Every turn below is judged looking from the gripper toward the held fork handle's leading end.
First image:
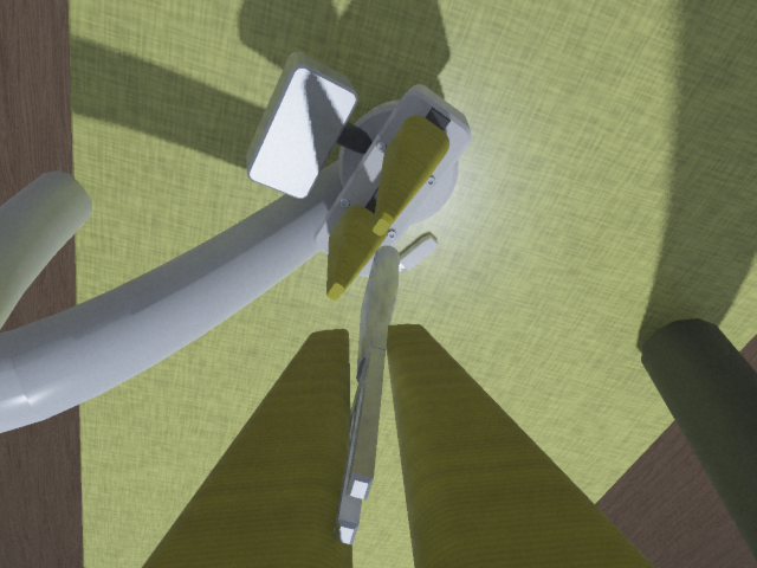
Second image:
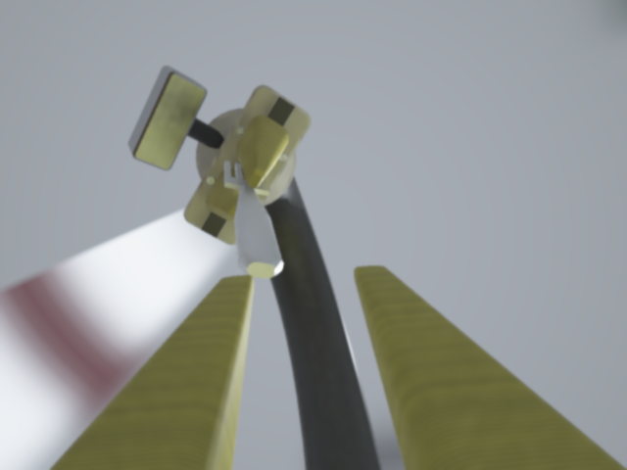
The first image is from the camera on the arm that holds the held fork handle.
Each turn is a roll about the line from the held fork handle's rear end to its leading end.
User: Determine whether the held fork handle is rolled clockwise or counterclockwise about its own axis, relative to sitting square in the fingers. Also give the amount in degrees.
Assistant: clockwise, 18°
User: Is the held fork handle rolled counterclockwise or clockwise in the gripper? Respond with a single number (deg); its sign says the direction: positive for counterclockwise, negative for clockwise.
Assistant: -18
